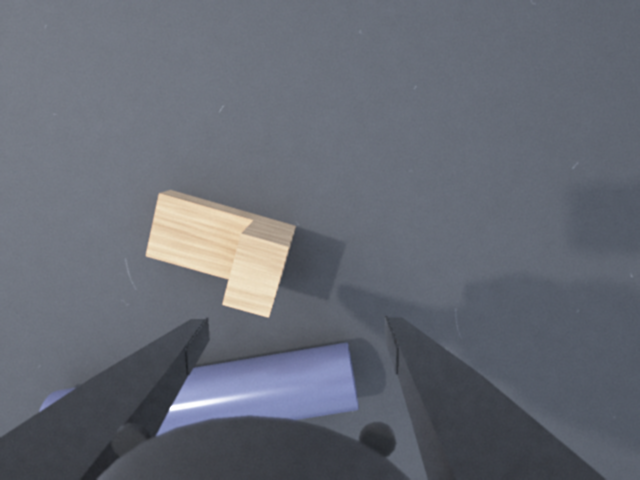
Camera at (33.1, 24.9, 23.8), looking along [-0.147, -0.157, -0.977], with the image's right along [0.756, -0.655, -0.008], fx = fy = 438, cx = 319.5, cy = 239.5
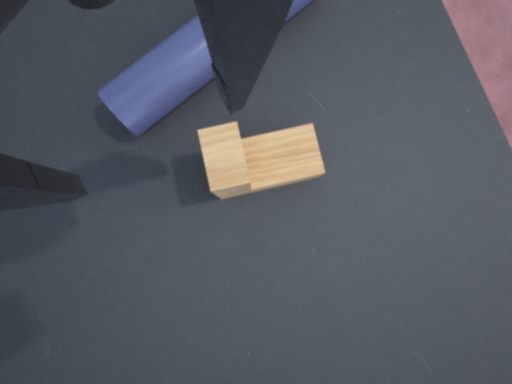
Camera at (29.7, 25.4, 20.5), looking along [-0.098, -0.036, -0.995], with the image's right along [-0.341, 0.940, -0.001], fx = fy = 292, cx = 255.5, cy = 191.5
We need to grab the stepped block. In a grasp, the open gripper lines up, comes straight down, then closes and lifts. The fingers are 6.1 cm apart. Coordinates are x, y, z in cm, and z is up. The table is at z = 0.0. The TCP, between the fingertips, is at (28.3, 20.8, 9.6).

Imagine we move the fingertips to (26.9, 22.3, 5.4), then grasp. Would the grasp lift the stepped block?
No.

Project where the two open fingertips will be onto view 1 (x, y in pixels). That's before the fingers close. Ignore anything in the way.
(188, 283) and (326, 282)

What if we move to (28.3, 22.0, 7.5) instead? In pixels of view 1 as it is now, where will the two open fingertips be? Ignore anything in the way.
(201, 284) and (357, 283)

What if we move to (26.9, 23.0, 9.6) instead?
(136, 309) and (313, 308)

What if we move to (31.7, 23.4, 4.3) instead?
(254, 191) and (391, 189)

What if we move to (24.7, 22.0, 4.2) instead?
(166, 310) and (294, 309)

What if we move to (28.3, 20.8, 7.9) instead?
(220, 311) and (378, 309)

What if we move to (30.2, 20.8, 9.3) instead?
(251, 291) and (427, 289)

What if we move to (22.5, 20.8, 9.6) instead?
(96, 423) and (262, 423)

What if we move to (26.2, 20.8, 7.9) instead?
(182, 342) and (337, 341)
